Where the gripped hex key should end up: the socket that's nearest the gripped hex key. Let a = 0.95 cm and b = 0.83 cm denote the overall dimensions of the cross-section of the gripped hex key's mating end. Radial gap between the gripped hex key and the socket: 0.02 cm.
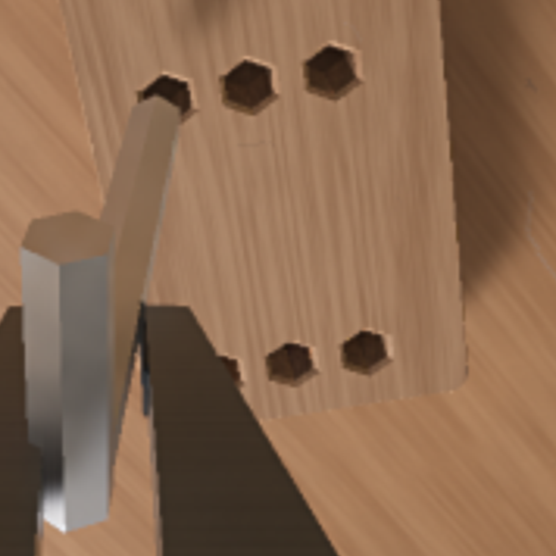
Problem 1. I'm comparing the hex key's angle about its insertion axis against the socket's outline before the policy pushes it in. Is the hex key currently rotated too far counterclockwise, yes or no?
No.
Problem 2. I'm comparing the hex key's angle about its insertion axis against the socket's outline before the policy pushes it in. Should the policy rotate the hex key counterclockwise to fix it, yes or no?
Yes.
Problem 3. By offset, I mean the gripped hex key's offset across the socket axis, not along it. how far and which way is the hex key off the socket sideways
2 mm left
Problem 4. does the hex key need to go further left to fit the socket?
no
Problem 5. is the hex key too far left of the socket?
yes
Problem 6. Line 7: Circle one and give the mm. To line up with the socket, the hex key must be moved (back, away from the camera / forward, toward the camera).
Back, away from the camera, 1 mm
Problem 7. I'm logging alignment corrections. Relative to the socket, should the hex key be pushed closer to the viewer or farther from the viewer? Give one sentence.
It should be pushed farther from the viewer.
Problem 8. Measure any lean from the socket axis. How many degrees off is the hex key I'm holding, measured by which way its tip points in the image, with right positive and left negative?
9°
